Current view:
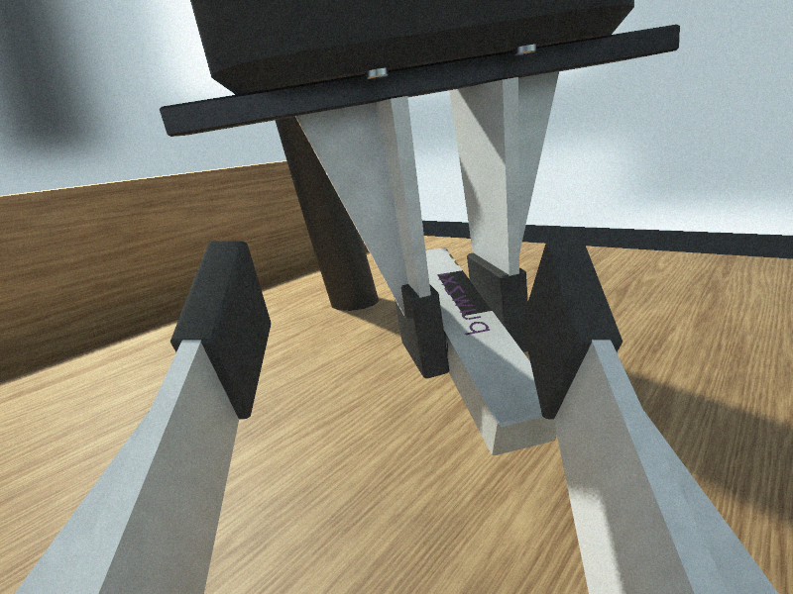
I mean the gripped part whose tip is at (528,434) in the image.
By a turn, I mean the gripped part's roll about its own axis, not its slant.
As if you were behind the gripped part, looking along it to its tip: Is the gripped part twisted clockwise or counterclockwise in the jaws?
Counterclockwise
